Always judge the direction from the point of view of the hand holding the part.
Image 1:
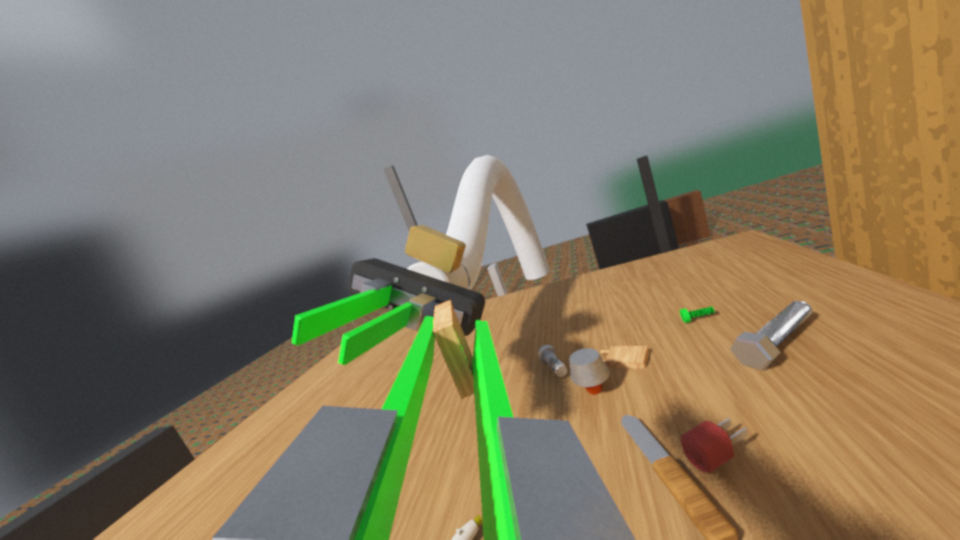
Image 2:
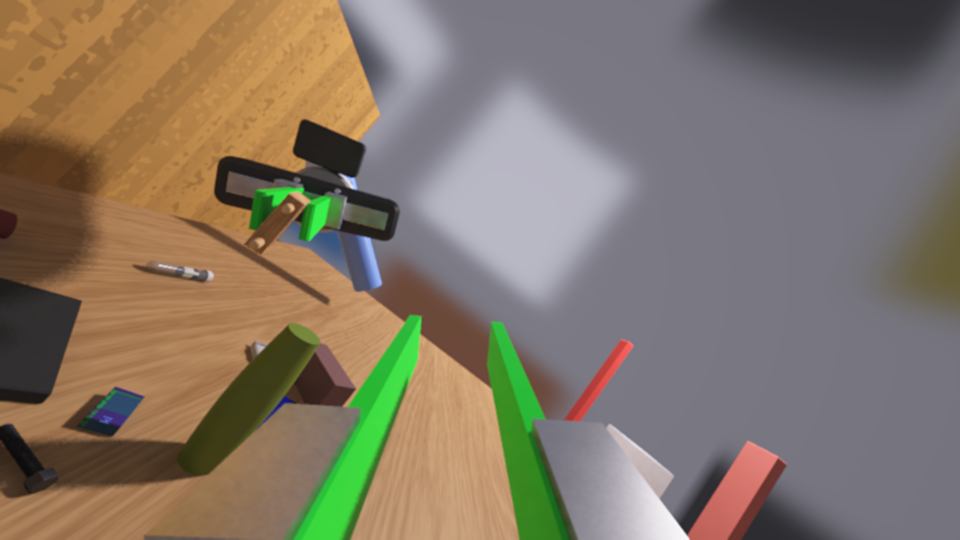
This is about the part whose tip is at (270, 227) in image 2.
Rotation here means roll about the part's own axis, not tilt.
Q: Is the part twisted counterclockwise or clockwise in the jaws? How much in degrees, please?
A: Counterclockwise, 26°

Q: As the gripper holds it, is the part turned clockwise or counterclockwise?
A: Counterclockwise
